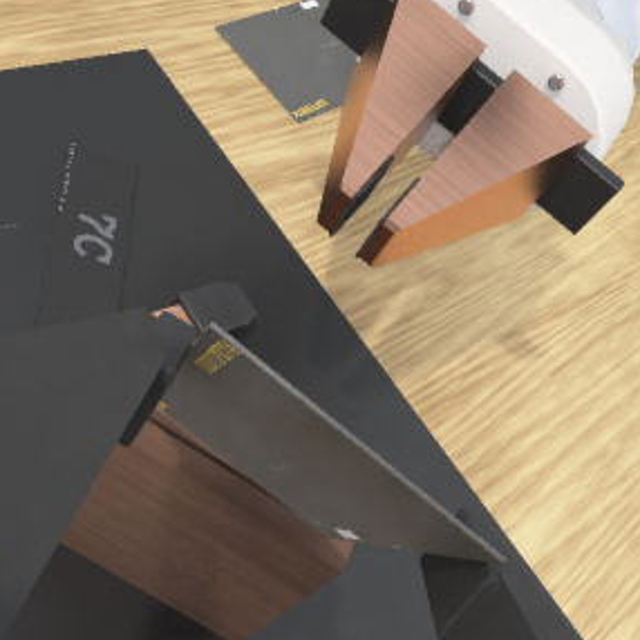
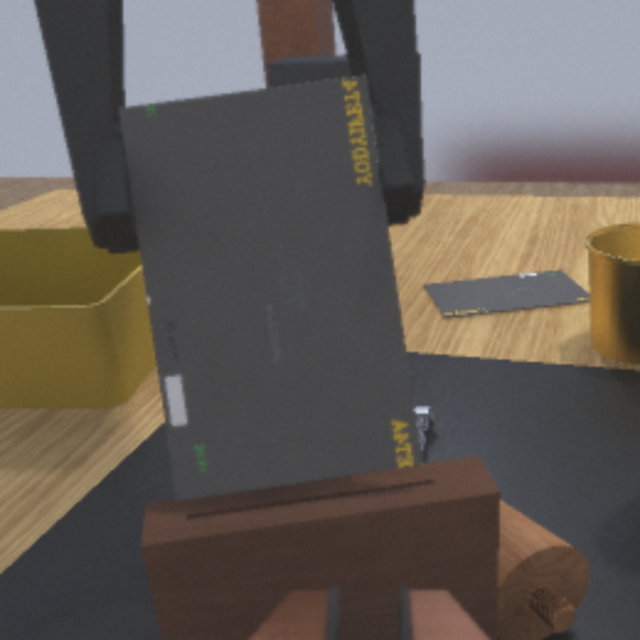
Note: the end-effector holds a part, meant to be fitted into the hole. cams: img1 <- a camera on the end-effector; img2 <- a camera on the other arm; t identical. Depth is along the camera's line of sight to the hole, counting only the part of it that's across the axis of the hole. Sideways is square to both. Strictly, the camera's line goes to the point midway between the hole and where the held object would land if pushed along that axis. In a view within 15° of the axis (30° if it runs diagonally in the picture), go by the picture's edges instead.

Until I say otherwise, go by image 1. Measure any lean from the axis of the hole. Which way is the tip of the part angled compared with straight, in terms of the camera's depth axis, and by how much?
Away from the camera, 26°
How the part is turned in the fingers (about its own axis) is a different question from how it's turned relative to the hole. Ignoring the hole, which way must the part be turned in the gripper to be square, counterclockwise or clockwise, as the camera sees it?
It must be turned counterclockwise in the gripper.
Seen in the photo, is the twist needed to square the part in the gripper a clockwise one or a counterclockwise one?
It's a counterclockwise twist.
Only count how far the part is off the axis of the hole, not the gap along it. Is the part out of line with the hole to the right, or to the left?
right
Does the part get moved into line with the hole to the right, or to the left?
left
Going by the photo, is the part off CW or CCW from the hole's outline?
It's off 5° CW.
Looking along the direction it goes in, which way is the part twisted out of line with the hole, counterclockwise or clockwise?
It's twisted 5° clockwise out of line.
